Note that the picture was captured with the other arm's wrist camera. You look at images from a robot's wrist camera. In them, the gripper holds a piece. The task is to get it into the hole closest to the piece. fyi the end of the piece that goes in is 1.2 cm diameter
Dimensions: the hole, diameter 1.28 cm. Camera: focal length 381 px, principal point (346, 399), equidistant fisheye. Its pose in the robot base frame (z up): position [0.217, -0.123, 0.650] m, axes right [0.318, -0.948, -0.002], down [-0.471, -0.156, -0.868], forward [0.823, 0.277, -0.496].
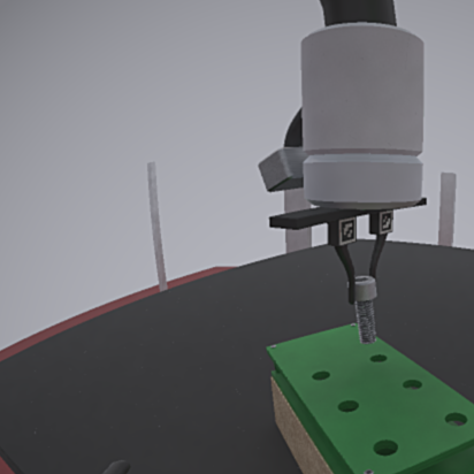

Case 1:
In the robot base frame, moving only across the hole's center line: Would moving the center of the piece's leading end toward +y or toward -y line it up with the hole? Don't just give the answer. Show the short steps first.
Move to the right ≈ 6.6 mm, along [0.28, -0.95, 0.10]
Move away from the viewer ≈ 0.7 mm, along [0.96, 0.29, 0.05]
y: 6.6 × -0.95 + 0.7 × 0.29 = -6.1 mm
So: -y

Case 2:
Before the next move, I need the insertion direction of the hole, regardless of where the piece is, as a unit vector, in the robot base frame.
[0.07, -0.08, -0.99]

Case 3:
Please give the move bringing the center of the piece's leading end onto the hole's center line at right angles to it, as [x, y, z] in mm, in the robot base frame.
[2.5, -6.1, 0.7]

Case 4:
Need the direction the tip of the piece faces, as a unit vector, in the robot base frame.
[0.11, -0.10, -0.99]

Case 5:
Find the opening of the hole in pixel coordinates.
(378, 358)

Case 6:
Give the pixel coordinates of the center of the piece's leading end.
(368, 340)

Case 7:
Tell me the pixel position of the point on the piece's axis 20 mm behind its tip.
(365, 314)

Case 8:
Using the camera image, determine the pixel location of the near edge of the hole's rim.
(378, 362)

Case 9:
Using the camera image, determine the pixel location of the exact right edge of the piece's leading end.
(376, 340)

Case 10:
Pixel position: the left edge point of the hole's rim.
(369, 359)

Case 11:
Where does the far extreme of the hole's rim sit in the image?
(378, 354)

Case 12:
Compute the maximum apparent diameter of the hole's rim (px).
17 px

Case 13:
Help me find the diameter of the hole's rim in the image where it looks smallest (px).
8 px

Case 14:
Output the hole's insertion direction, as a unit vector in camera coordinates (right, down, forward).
[0.10, 0.84, 0.53]

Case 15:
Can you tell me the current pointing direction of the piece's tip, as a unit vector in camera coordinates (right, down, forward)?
[0.13, 0.82, 0.56]

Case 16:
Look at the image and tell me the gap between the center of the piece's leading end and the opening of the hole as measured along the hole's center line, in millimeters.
14.7 mm

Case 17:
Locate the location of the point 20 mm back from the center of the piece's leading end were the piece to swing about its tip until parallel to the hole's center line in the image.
(365, 314)

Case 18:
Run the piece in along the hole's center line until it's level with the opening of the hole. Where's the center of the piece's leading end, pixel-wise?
(369, 359)
